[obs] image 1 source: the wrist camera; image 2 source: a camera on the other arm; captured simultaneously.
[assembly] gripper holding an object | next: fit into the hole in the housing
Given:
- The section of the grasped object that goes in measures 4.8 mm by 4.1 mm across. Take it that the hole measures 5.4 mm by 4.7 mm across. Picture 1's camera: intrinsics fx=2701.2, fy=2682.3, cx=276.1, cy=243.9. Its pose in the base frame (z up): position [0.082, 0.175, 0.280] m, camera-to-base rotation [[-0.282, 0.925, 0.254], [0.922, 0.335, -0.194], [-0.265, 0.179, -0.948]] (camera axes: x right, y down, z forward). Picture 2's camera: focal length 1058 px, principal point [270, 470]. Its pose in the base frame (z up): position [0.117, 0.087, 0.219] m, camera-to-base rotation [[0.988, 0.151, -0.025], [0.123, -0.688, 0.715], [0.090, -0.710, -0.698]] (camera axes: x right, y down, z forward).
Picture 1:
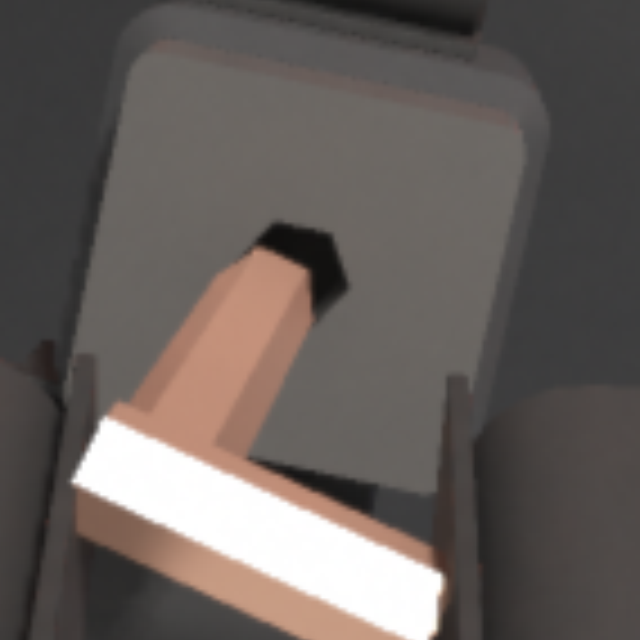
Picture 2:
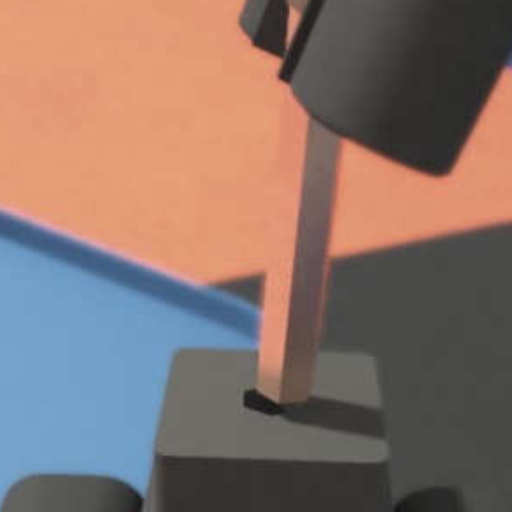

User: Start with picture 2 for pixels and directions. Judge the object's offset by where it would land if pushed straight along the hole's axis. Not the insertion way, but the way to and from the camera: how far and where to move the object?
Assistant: 1 mm farther from the camera

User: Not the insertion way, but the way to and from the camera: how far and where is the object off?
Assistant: 1 mm too close to the camera

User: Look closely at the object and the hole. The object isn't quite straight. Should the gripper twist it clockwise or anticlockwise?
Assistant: anticlockwise

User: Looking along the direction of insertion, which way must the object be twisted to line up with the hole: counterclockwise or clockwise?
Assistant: counterclockwise

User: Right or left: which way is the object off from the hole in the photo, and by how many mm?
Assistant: Right, 1 mm

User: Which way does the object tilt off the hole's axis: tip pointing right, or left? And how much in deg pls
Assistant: Left, 3 degrees

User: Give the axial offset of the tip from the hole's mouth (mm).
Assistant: 1 mm

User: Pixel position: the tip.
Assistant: [285, 391]

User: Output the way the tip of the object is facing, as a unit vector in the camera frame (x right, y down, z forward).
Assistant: [-0.08, 0.80, 0.59]

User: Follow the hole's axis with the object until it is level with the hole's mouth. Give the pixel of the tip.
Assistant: [284, 406]

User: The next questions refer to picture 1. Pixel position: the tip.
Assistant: [265, 297]

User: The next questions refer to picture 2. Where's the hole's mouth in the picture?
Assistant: [272, 399]

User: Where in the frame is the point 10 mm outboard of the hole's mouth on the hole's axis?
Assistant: [276, 283]

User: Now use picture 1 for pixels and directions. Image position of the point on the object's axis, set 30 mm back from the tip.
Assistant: [152, 488]

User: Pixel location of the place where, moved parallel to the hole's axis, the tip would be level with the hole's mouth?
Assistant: [266, 291]

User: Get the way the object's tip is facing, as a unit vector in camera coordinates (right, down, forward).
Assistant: [0.12, -0.20, 0.97]

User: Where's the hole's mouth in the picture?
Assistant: [292, 275]

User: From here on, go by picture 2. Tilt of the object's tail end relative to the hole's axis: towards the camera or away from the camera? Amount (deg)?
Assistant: Towards, 4 degrees

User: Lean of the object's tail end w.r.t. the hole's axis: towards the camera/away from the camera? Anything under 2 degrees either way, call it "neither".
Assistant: Towards

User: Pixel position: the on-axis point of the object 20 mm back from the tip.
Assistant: [311, 143]
